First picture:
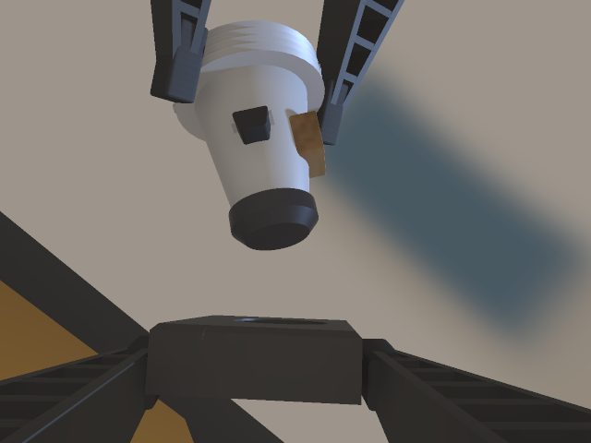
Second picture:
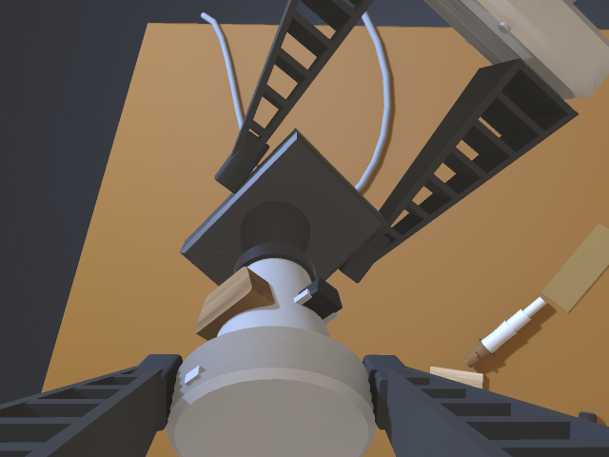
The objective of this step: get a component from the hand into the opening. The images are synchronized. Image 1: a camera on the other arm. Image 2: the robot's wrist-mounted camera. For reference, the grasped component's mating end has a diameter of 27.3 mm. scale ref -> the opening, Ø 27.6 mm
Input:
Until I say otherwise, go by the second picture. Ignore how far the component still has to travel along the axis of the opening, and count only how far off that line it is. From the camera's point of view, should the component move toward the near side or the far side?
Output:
Toward the near side.

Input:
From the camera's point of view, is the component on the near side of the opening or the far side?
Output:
The far side.

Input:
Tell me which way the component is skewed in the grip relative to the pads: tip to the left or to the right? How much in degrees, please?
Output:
0 degrees

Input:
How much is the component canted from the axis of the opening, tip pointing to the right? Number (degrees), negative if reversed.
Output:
0

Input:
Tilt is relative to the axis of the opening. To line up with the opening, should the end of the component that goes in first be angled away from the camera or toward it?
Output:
away

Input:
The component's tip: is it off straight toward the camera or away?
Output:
Toward, by 21°.
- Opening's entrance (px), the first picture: x=280, y=321
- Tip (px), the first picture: x=277, y=237
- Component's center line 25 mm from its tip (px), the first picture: x=263, y=167
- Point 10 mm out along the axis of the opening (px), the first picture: x=281, y=287
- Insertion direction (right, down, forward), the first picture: [-0.04, 0.99, -0.14]
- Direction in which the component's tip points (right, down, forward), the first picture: [0.19, 0.89, -0.41]
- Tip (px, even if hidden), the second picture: x=274, y=266
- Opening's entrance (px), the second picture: x=275, y=235
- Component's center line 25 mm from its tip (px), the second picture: x=274, y=321
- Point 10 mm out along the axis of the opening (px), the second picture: x=275, y=243
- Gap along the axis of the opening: 25.0 mm
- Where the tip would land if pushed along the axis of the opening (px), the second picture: x=275, y=243
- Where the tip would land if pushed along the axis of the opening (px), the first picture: x=274, y=320

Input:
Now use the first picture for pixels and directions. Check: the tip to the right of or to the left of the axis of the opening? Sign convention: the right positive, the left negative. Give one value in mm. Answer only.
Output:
-1.9

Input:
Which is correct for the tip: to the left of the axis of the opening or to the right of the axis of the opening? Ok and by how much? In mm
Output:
1.9 mm left

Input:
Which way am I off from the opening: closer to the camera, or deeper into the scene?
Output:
Deeper into the scene.

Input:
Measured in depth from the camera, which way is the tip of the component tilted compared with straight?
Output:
Toward the camera
